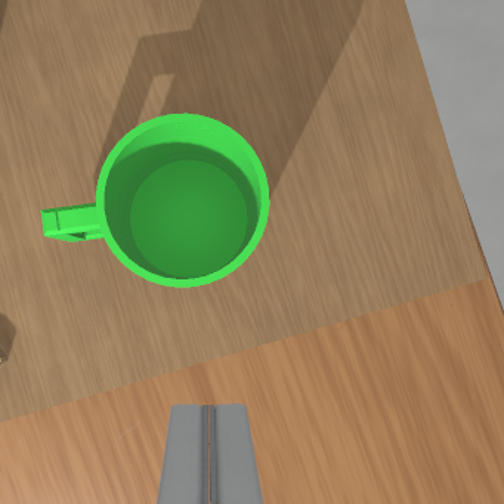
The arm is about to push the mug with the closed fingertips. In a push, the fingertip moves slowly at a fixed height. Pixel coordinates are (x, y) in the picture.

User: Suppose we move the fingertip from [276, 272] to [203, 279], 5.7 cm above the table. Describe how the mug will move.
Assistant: It slides, and turns clockwise by about 25° (seen from above).
